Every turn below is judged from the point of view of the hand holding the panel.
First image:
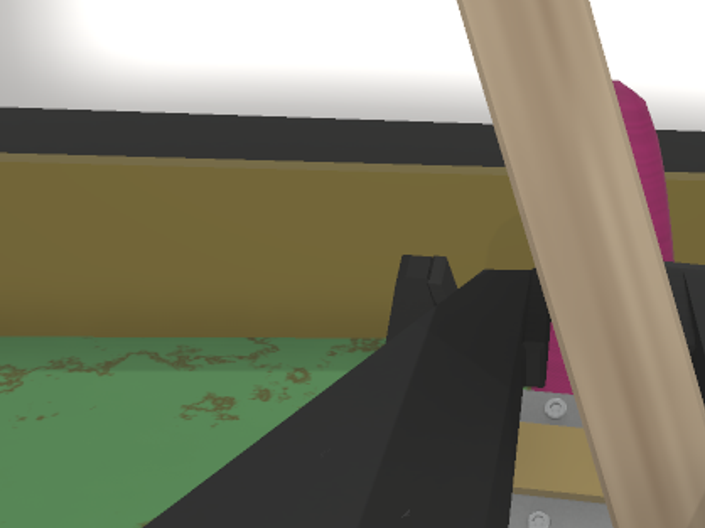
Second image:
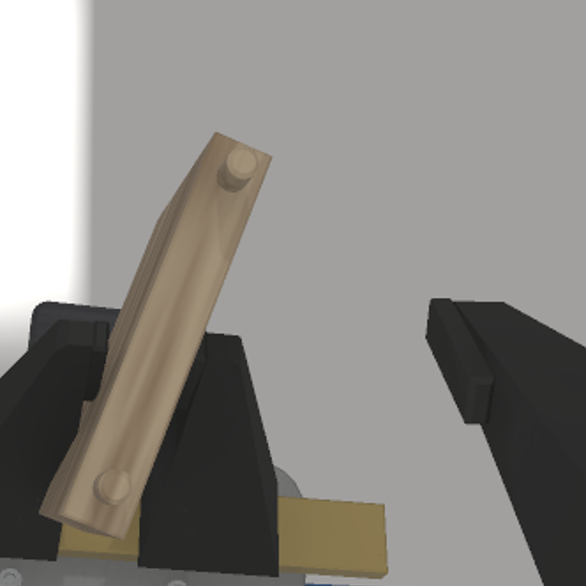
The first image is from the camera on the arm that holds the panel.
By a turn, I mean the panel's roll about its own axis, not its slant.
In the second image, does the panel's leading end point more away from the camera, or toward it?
toward

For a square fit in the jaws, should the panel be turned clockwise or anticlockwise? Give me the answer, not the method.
clockwise
